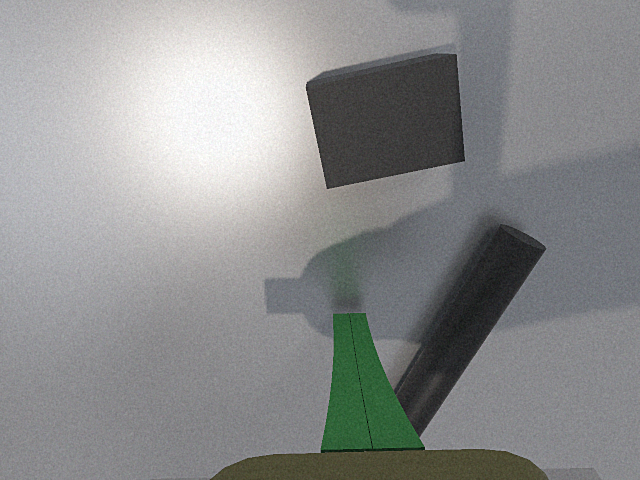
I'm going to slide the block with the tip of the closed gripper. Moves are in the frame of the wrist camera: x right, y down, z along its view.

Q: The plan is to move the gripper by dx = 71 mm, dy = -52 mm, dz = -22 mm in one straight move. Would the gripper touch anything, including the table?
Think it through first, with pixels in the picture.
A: Path of the gripper's tip: (349, 319) to (579, 165)
Height above the table: 5 mm to 5 mm
After 50 mm, a finger hits the marker at (487, 251).
Answer: Yes

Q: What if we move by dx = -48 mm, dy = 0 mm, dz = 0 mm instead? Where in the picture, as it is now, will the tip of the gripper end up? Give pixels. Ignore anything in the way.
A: (217, 319)

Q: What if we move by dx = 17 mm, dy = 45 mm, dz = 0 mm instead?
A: (396, 442)

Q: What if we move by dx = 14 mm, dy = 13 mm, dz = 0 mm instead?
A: (386, 354)
